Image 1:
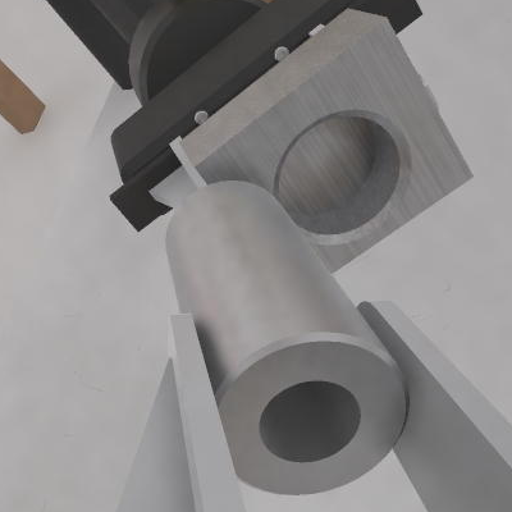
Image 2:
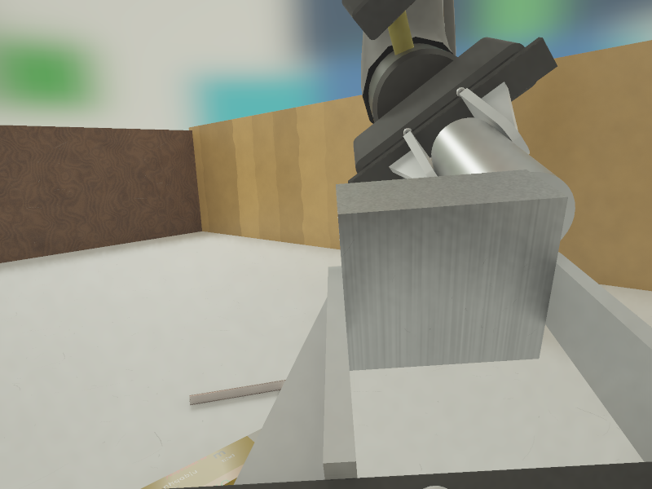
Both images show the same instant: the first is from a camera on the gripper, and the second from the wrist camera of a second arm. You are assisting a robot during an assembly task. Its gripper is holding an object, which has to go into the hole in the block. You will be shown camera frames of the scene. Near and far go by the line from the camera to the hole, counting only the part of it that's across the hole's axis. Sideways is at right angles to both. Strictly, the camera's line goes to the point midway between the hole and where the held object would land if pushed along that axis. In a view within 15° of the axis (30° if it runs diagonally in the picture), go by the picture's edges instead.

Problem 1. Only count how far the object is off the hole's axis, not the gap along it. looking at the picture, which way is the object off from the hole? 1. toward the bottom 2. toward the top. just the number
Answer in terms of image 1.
1
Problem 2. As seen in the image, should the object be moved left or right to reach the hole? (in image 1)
Right
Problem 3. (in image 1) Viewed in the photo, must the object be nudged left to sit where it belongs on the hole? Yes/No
No
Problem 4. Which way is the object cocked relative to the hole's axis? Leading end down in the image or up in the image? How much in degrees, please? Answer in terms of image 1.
1° down
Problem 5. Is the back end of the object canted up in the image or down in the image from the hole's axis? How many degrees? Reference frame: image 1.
1° up
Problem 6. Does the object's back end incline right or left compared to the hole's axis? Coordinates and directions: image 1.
Left
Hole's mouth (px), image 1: (342,180)
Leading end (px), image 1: (227,240)
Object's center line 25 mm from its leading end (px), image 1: (247,285)
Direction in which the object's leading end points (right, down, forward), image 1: [-0.02, -0.45, 0.89]
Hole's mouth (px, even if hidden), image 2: (428,260)
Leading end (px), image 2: (523,218)
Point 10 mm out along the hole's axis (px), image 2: (421,246)
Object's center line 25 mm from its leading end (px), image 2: (497,189)
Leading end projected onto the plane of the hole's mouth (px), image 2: (533,227)
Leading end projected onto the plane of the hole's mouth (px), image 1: (221,230)
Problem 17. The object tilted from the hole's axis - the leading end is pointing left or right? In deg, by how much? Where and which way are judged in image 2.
3° left
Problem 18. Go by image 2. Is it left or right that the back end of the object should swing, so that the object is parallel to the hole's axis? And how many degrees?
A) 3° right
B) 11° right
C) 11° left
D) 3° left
D
